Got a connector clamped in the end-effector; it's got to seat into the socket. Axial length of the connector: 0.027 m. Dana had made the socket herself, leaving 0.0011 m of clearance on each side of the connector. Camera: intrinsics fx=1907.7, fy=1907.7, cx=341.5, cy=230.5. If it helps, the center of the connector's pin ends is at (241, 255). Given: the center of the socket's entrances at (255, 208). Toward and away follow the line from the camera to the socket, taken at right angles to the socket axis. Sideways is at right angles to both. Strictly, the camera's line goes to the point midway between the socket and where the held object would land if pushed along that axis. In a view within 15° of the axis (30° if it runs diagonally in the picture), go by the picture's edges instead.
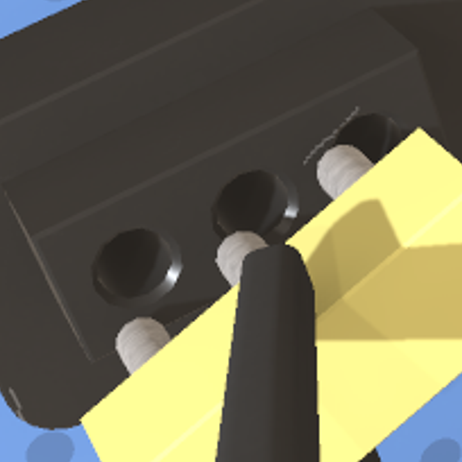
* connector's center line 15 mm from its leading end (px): (295, 324)
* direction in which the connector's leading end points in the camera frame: [-0.35, -0.38, 0.86]
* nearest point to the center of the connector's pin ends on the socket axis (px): (261, 217)
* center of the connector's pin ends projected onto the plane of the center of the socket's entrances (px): (235, 246)
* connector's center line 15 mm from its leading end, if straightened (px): (299, 333)

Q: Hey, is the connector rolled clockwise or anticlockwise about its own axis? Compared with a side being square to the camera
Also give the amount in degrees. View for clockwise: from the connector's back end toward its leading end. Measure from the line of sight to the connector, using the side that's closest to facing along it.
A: 3° anticlockwise

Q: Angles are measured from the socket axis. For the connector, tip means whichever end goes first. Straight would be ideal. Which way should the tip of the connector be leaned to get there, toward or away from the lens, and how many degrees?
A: Toward the lens, 4°

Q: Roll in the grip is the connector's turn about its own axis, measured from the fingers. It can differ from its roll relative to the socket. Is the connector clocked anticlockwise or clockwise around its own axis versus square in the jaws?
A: anticlockwise

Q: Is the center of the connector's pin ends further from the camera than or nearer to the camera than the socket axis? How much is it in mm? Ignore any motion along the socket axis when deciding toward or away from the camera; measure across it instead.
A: 2 mm further

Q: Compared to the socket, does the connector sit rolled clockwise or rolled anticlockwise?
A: anticlockwise

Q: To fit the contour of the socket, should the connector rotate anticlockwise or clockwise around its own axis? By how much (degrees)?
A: 16° clockwise
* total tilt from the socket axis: 4°
